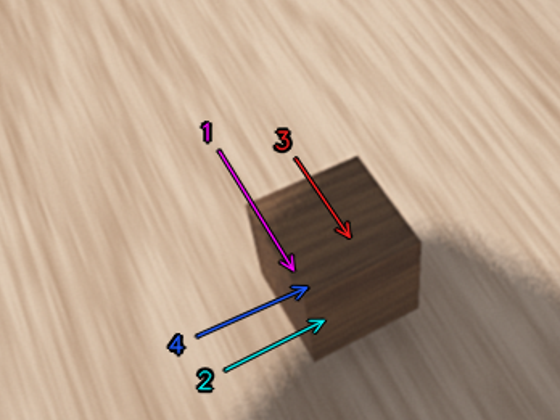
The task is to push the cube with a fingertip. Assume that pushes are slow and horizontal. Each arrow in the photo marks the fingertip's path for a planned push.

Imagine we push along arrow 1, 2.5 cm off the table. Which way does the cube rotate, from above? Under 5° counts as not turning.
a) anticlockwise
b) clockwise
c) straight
a
